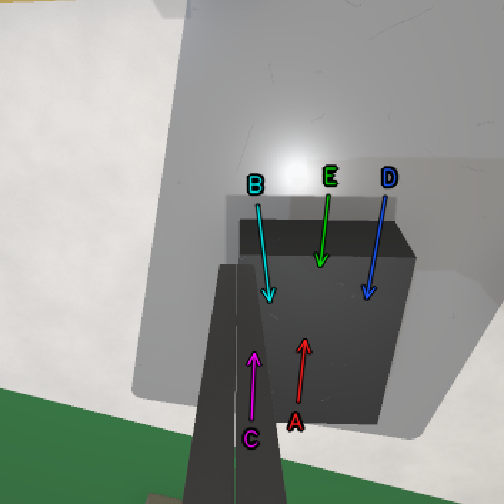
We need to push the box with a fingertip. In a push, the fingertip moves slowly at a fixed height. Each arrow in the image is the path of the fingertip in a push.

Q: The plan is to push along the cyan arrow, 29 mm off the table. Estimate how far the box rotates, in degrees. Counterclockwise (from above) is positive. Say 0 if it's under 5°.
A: 11

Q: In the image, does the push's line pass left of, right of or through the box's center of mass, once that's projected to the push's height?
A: Left of it

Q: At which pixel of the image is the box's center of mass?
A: (311, 326)

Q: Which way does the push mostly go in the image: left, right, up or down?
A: down
